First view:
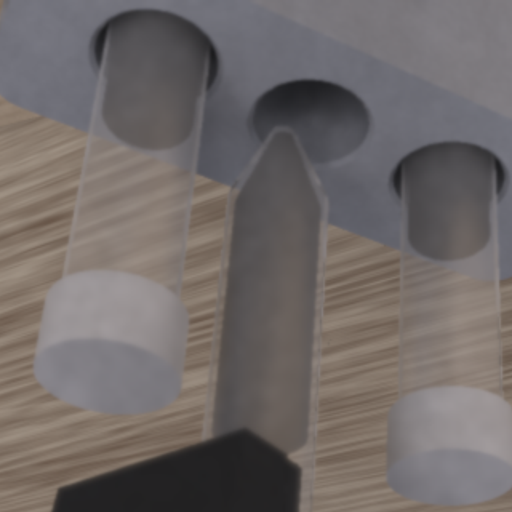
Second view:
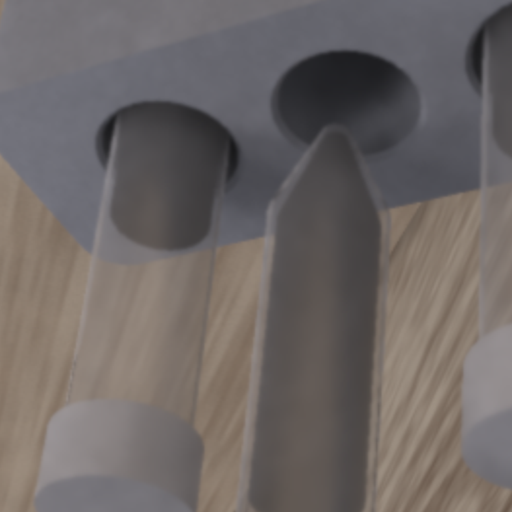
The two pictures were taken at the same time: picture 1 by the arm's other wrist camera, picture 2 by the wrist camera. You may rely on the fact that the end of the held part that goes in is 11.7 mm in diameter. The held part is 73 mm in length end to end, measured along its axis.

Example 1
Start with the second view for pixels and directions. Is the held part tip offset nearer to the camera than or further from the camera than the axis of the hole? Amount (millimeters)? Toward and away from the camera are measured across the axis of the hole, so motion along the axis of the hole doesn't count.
further, 3.3 mm
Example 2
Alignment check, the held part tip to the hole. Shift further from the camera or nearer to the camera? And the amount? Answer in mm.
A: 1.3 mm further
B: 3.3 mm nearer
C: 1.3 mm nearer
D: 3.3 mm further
B
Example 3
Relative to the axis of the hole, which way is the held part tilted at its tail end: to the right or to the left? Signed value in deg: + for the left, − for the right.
0
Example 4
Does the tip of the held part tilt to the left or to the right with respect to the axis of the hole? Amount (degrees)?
0 degrees
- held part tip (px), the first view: (283, 134)
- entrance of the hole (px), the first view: (310, 127)
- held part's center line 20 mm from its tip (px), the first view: (272, 270)
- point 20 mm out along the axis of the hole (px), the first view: (301, 264)
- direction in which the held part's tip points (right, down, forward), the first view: [0.06, -0.89, 0.45]
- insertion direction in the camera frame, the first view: [0.06, -0.89, 0.45]
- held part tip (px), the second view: (336, 134)
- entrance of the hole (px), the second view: (348, 110)
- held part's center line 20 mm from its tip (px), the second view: (322, 301)
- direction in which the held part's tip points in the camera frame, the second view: [0.06, -0.89, 0.45]
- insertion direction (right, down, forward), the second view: [0.06, -0.89, 0.45]
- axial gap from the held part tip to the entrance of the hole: 0.1 mm
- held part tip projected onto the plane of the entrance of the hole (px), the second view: (336, 133)
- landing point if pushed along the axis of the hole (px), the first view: (283, 133)
